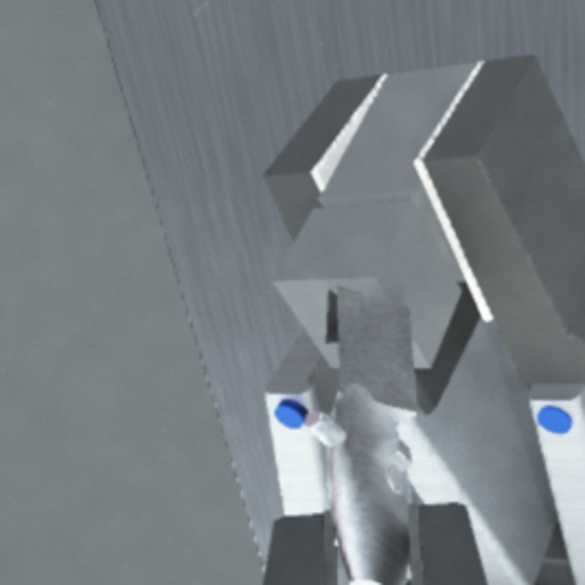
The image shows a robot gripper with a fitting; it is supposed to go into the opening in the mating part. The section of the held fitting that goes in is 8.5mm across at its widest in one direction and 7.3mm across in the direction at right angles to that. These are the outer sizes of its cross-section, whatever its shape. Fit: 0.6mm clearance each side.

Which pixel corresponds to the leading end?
(362, 310)

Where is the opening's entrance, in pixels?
(352, 325)

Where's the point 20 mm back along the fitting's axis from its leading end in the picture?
(369, 478)

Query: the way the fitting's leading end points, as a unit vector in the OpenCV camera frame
[-0.11, -0.65, 0.75]

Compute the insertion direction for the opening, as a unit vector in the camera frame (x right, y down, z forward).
[0.29, -0.65, 0.70]

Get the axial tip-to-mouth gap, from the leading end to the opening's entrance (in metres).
0.0033

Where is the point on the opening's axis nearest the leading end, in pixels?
(341, 348)

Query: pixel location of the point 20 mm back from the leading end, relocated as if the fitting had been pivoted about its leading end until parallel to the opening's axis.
(284, 474)

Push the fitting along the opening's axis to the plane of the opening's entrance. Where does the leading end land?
(373, 286)

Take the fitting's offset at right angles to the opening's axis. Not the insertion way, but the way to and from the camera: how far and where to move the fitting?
8.3 mm farther from the camera

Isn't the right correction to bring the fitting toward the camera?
No

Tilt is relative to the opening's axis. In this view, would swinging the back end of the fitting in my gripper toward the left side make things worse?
No

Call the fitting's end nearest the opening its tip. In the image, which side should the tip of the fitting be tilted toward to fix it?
Right

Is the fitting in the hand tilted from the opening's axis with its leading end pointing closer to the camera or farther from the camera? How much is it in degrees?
10° farther

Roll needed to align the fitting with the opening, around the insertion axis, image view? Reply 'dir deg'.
cw 5

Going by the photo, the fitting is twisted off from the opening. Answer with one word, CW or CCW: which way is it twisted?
CCW
